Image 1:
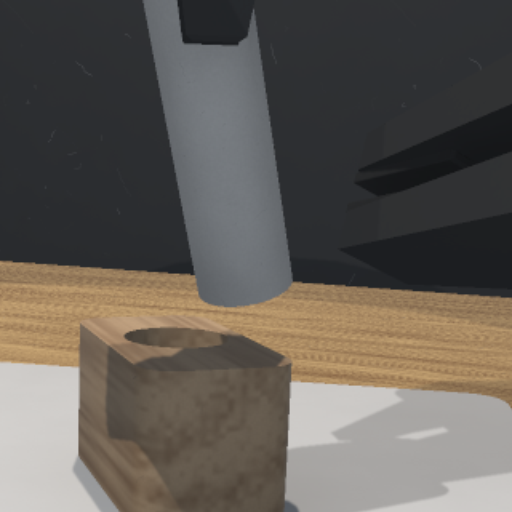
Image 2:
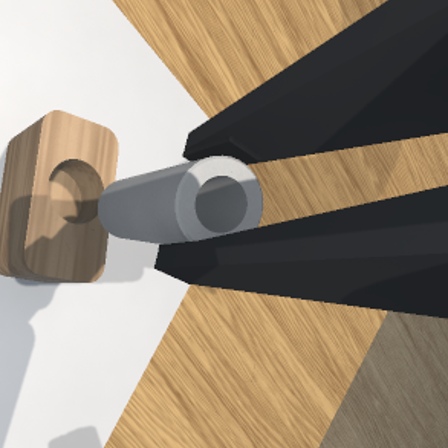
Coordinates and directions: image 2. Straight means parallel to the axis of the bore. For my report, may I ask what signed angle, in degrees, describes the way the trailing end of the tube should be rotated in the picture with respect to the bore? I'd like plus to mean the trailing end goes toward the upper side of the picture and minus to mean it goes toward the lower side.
+2.1°

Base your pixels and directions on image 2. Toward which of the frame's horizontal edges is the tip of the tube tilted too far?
Toward the top edge

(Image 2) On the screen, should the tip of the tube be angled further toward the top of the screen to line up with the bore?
No

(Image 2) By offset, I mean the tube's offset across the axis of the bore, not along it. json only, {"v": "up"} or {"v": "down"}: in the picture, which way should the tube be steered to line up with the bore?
{"v": "up"}

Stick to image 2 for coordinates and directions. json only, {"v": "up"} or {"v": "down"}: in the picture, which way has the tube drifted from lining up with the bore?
{"v": "down"}

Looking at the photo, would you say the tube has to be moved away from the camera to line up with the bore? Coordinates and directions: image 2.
No

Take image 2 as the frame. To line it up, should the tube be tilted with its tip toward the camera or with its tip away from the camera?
Tilt it 19.4° with its tip toward the camera.
